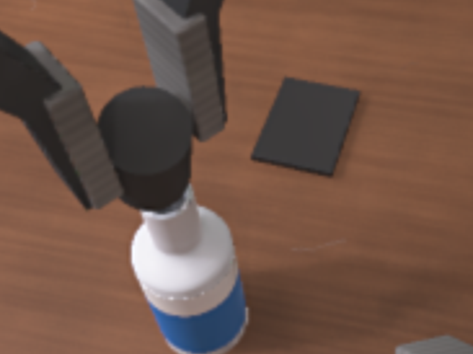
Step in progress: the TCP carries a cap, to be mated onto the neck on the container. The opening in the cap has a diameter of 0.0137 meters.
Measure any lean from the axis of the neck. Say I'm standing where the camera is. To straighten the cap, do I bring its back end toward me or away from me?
Away
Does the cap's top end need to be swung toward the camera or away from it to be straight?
The top end needs to be swung away from the camera.
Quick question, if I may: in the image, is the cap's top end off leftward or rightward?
It is off 3.5° rightward.
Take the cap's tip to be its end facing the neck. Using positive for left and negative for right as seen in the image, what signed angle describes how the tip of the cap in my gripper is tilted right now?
3.5°
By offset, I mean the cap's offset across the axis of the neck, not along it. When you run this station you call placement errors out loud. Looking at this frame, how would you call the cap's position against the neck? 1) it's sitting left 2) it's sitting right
1
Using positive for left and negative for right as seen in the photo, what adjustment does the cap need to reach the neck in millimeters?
-1.4 mm
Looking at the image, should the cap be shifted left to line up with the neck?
No
